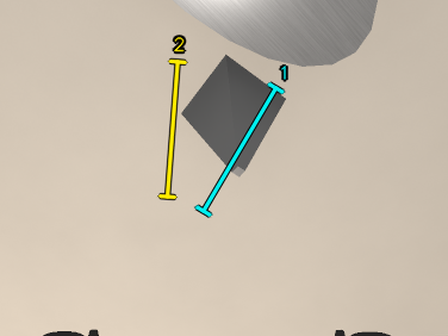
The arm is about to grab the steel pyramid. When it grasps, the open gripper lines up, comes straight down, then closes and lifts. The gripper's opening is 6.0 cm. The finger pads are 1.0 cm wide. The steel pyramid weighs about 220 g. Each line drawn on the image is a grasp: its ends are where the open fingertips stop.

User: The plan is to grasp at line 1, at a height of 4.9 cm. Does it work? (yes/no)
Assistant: yes
